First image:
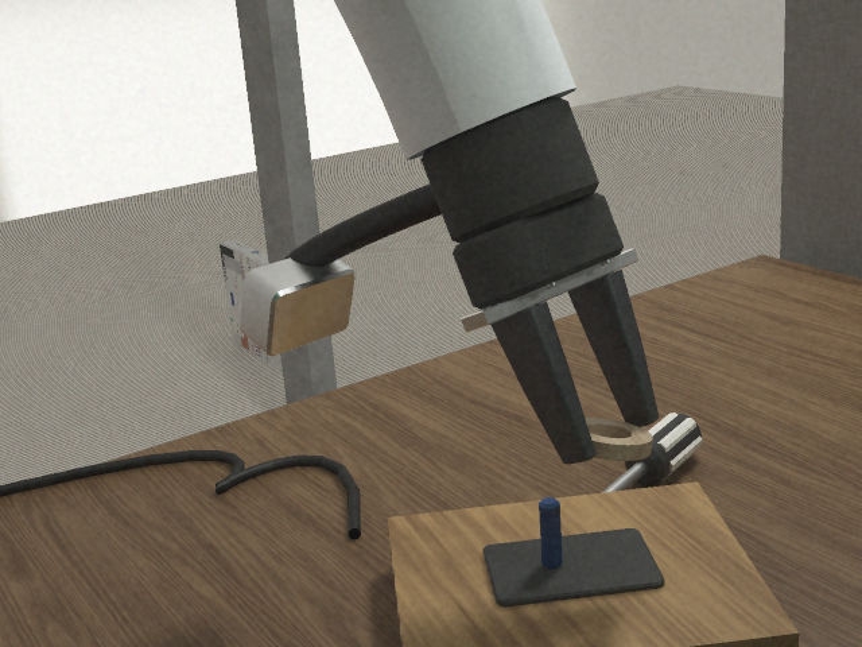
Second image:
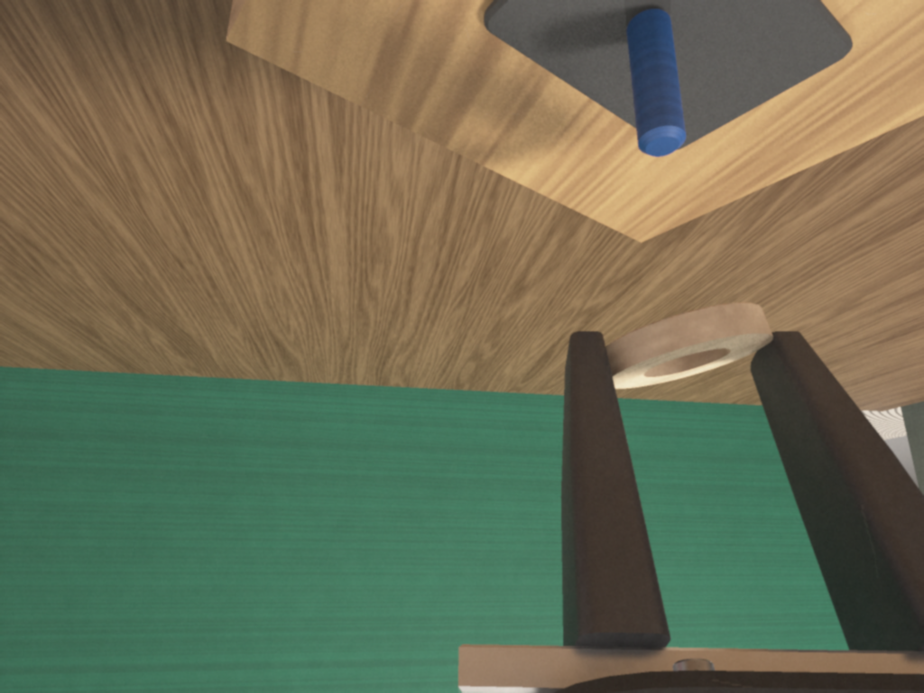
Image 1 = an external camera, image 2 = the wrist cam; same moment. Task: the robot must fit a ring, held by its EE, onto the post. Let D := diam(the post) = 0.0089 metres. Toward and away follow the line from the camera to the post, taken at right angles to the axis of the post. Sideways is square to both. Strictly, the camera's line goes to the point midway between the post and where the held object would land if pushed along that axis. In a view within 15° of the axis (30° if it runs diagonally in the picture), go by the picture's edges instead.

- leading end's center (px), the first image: [607, 446]
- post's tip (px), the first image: [549, 500]
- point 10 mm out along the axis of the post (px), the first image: [548, 479]
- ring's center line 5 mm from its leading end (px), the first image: [608, 435]
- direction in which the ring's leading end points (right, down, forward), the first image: [-0.10, 0.98, 0.20]
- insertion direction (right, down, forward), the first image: [0.08, 0.94, 0.33]
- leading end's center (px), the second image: [676, 335]
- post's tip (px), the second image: [662, 146]
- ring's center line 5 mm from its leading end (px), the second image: [684, 356]
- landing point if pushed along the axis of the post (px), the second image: [663, 215]
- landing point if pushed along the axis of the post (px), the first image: [609, 511]
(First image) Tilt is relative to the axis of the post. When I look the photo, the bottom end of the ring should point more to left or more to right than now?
right
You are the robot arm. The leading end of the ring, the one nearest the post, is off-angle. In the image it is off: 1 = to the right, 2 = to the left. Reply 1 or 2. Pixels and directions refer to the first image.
2
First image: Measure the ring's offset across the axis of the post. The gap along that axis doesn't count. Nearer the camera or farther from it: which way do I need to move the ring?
Farther from it.
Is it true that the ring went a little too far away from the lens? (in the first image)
No
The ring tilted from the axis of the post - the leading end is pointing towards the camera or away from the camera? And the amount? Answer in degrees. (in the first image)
towards, 9 degrees
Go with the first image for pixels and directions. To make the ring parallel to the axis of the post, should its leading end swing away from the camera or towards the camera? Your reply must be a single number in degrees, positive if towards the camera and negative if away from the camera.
-9
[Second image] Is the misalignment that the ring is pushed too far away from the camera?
Yes
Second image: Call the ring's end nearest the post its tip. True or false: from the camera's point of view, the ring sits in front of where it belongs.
False
